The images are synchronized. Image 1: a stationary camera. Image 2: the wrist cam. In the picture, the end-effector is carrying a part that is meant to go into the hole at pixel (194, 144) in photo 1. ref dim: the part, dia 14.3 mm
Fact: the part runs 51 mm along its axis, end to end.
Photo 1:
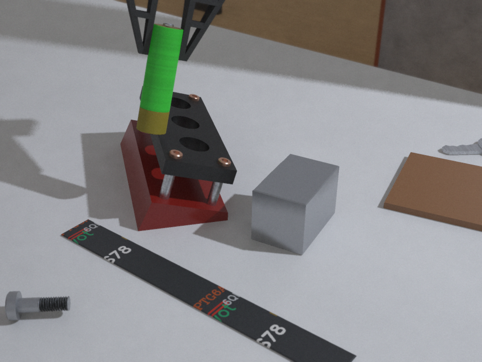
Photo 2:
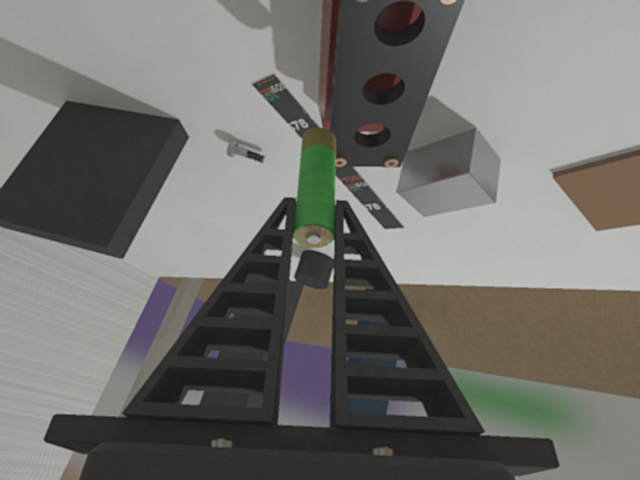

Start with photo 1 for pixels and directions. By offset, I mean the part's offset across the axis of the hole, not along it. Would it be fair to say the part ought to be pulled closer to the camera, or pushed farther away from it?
pushed
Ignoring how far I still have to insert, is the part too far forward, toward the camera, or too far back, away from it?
It's too far forward.
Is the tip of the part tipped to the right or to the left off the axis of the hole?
Right
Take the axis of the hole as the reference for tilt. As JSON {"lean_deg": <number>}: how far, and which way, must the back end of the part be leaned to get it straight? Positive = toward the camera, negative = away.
{"lean_deg": 10}
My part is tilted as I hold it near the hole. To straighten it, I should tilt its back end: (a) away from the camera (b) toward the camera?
b
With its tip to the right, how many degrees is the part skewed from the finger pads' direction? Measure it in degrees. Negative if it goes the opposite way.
0
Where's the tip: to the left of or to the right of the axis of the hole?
Left
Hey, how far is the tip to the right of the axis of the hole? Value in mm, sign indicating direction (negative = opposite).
-21.9
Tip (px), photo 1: (151, 131)
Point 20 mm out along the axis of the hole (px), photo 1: (205, 107)
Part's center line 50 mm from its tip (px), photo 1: (168, 26)
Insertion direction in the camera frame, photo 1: [-0.29, 0.86, 0.42]
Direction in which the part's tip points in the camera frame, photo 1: [-0.19, 0.95, 0.26]
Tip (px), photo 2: (318, 140)
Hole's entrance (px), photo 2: (372, 136)
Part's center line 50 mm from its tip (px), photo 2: (313, 237)
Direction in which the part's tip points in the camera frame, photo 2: [0.04, -0.81, 0.59]
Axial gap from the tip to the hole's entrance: 2.9 mm
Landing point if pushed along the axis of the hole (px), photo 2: (318, 134)
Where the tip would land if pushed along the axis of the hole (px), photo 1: (149, 136)
